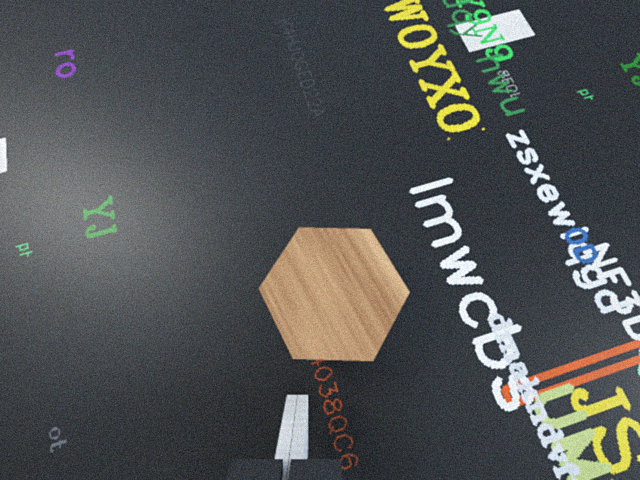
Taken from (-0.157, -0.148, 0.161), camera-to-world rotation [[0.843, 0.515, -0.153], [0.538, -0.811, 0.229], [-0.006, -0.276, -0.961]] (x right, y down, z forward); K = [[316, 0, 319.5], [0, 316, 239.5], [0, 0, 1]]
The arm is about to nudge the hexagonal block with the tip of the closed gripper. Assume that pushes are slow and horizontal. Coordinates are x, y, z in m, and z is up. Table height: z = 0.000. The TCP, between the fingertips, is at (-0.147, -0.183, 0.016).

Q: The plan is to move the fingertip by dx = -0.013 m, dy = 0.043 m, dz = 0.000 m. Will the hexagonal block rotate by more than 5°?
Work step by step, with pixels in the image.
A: The push goes from (297, 417) to (327, 309).
In the image, it goes mostly up.
The center of mass is at (332, 294).
The push's line passes through the center of mass.
Pushing up, through the center of mass, slides it with almost no turn.
Answer: No

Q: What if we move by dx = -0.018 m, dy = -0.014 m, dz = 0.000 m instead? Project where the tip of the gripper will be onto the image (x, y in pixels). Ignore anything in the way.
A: (242, 422)

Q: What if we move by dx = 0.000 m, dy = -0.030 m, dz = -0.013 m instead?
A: (261, 474)
